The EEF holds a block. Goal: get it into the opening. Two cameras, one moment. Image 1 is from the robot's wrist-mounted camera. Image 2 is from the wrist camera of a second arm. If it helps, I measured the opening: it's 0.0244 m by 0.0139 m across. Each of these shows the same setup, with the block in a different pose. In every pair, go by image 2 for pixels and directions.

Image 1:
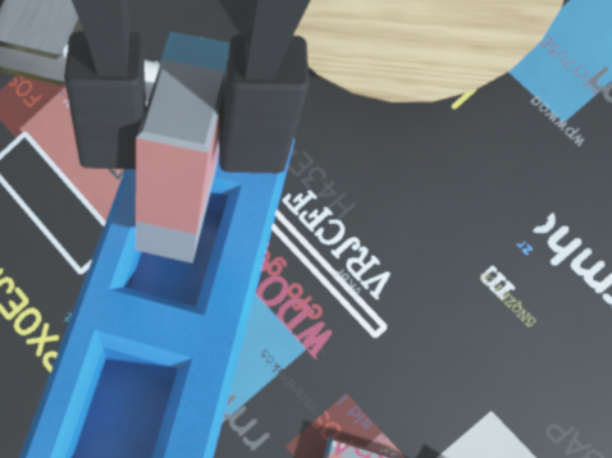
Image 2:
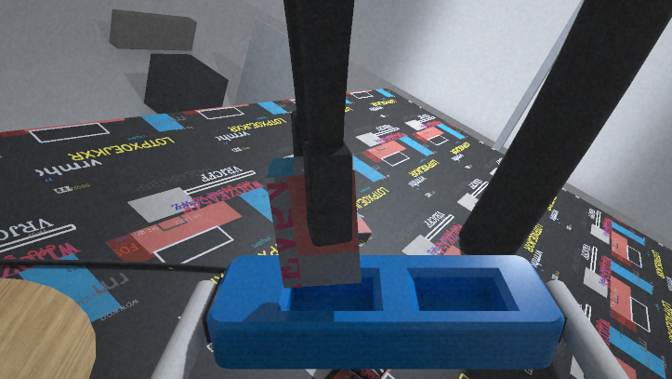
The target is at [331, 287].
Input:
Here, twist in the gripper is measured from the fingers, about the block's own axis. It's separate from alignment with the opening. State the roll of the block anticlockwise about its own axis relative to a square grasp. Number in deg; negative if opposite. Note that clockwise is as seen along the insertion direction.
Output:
-11
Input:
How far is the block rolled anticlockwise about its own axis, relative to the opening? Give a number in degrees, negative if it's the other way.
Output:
+3

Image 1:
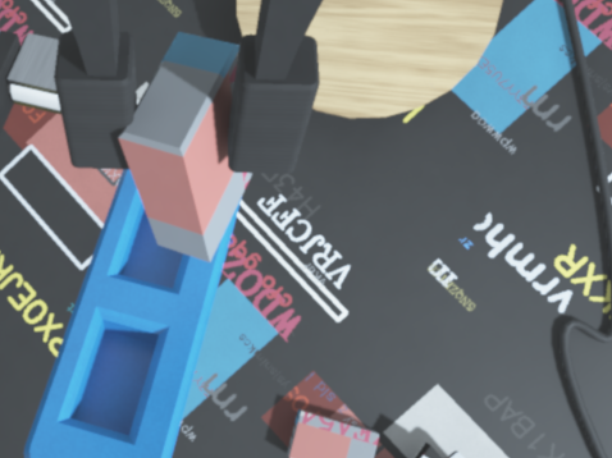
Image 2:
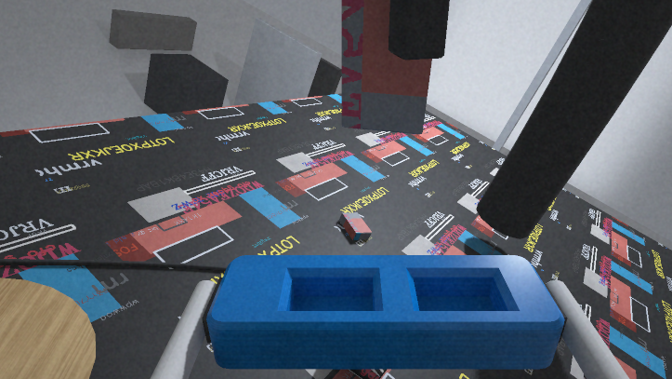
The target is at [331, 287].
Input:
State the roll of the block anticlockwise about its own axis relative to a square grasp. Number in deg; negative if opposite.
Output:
-23
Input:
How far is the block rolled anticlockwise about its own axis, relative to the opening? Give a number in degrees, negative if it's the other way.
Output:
-9

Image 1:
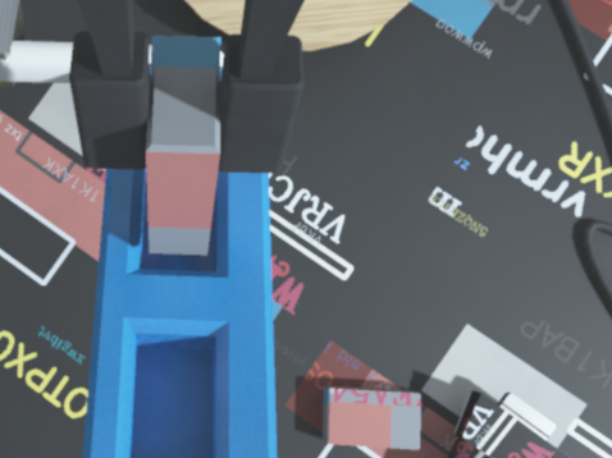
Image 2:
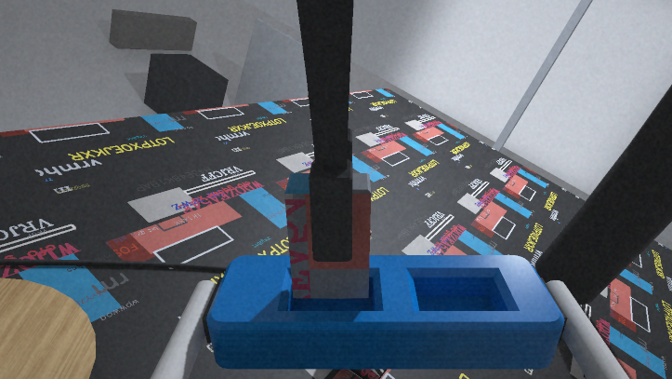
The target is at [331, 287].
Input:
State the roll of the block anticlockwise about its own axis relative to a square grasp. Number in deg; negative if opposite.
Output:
0
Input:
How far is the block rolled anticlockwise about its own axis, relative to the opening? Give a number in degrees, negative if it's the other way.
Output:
0

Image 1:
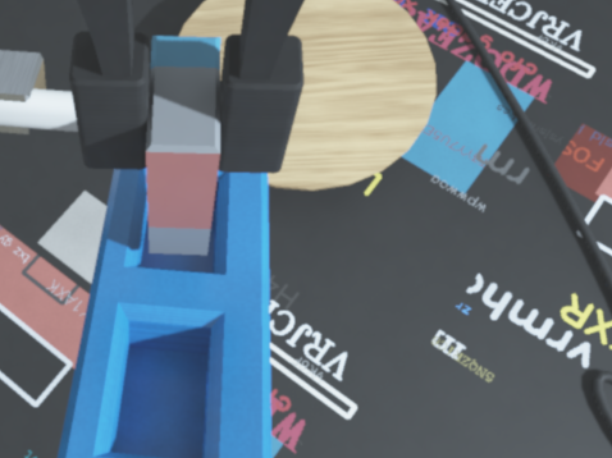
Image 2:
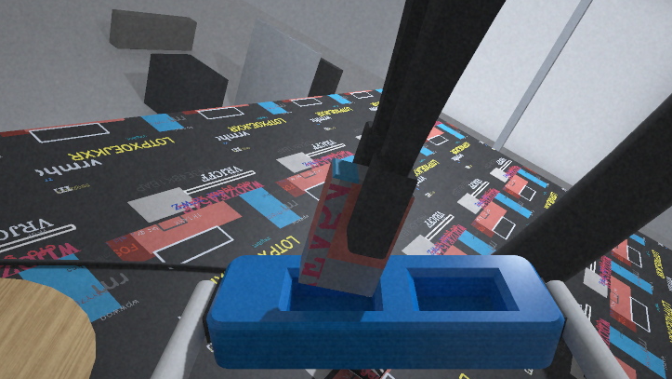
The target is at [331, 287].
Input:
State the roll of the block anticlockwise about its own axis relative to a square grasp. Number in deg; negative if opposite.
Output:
0
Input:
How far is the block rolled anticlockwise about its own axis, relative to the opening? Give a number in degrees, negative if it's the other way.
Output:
+3

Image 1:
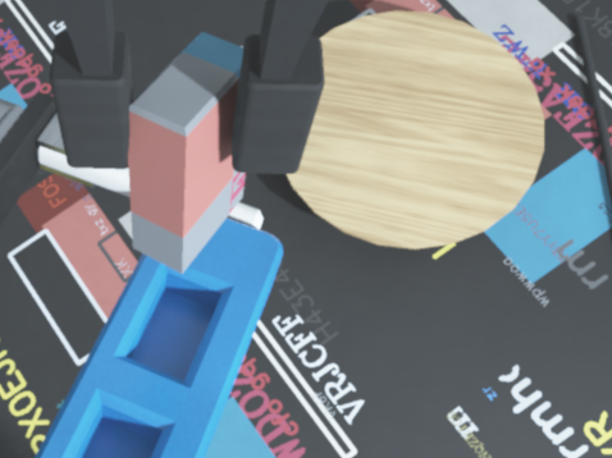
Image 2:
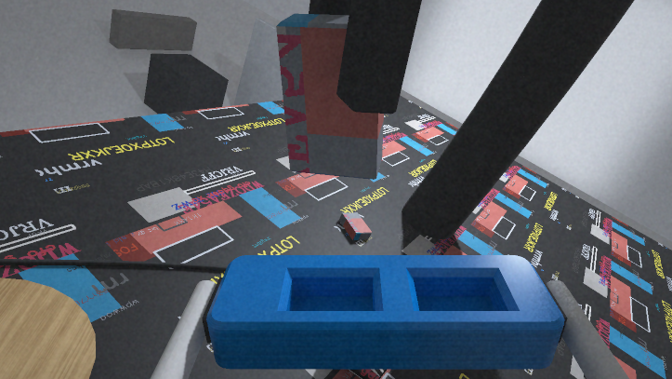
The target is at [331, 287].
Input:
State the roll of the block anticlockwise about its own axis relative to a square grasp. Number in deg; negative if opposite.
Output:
-31
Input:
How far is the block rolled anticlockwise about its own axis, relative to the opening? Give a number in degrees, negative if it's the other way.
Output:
-11
